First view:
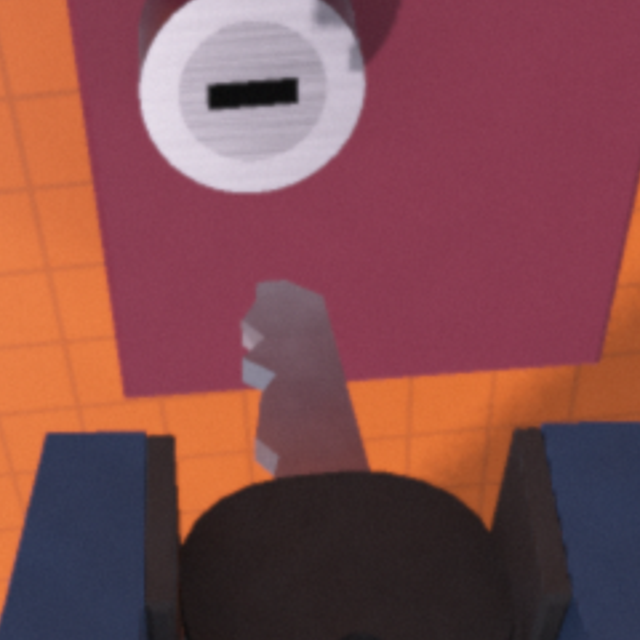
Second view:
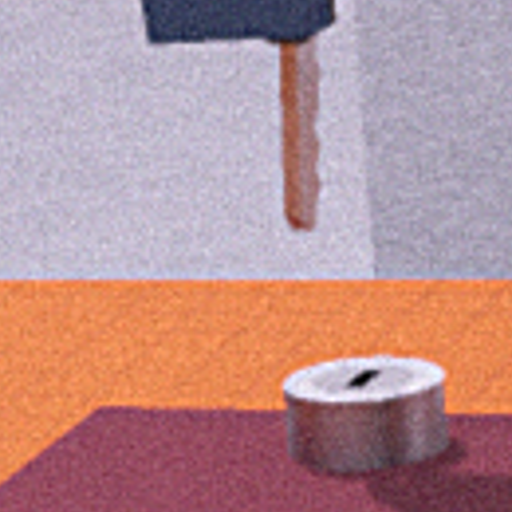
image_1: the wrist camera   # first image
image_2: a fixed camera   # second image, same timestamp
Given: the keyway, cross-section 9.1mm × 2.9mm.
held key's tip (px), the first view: (271, 293)
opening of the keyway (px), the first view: (252, 93)
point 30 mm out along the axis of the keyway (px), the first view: (274, 289)
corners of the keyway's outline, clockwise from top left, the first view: (205, 83), (298, 76), (298, 103), (207, 110)
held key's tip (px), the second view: (304, 227)
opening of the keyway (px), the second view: (363, 379)
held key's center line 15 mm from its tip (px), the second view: (301, 125)
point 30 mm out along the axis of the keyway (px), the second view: (347, 170)
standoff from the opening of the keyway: 21.9 mm
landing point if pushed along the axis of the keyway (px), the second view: (316, 378)
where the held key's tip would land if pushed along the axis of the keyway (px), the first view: (255, 155)

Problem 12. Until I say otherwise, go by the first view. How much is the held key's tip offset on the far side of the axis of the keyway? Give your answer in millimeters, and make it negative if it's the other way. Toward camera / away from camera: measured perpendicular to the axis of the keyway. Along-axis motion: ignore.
6.8

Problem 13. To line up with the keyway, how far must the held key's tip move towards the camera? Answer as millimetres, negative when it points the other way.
6.8

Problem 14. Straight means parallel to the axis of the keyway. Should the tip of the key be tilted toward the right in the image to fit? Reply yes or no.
yes

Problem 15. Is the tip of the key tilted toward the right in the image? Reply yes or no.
no

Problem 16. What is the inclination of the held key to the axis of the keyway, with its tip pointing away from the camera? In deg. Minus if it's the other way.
4

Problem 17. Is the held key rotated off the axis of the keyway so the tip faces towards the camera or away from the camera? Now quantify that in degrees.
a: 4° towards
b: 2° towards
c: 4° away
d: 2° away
c
